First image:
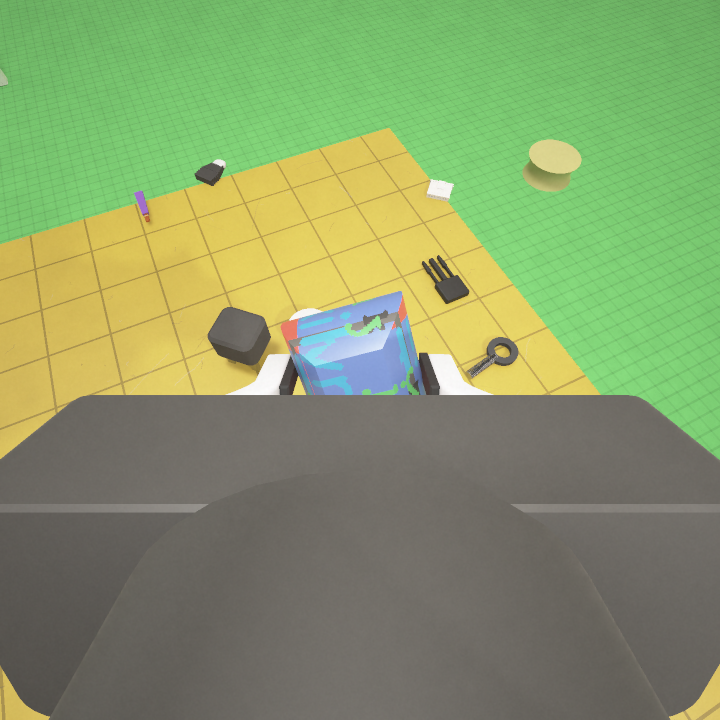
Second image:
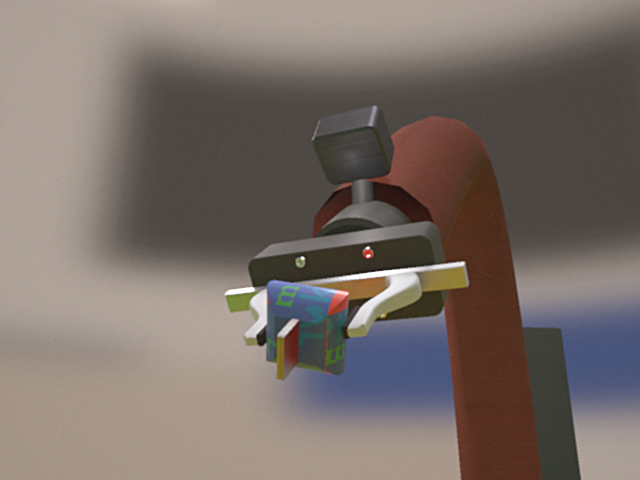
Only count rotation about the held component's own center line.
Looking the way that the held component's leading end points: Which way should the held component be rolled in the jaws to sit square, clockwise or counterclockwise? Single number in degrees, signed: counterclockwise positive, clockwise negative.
-16
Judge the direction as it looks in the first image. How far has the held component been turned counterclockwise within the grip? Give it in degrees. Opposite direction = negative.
16
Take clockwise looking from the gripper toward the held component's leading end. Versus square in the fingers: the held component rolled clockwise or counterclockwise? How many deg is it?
16° counterclockwise
